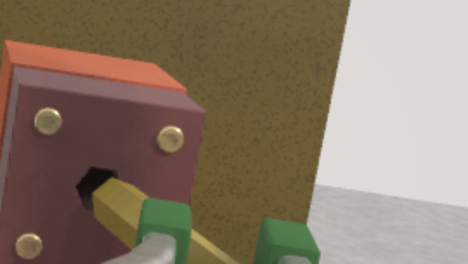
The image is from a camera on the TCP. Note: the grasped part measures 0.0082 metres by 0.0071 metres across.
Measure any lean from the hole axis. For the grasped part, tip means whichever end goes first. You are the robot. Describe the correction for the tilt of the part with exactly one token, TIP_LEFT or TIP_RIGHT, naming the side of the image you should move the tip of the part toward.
TIP_RIGHT
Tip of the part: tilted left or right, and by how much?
Left by 12.9°
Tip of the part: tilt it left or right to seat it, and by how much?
Right by 12.9°
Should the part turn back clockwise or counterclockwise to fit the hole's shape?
counterclockwise
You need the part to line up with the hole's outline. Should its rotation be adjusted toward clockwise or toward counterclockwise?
It should be adjusted toward counterclockwise.
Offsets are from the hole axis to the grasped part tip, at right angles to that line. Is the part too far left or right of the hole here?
right
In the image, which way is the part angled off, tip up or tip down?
Tip up
